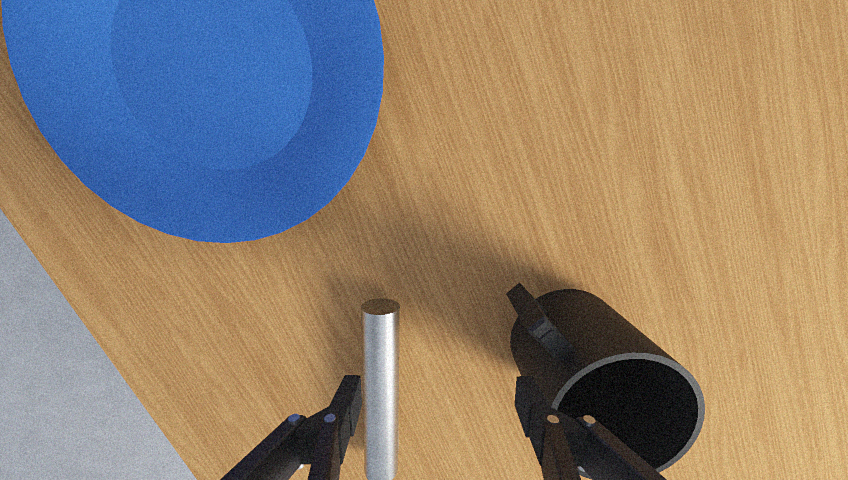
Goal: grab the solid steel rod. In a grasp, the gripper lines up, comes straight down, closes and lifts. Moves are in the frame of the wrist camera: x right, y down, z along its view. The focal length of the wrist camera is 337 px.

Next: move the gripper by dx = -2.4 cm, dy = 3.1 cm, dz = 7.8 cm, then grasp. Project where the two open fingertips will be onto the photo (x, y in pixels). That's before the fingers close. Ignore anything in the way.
(348, 385) and (454, 385)

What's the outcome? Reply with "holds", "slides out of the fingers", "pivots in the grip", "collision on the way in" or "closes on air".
holds
